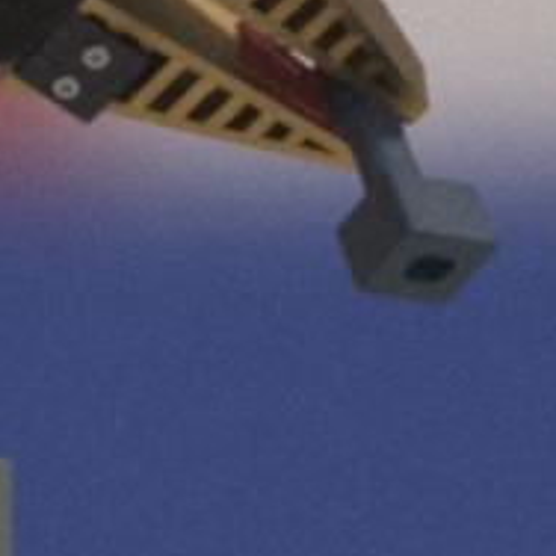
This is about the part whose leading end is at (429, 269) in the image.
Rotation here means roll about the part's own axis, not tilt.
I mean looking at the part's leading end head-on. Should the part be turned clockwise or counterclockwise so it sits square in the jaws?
Clockwise
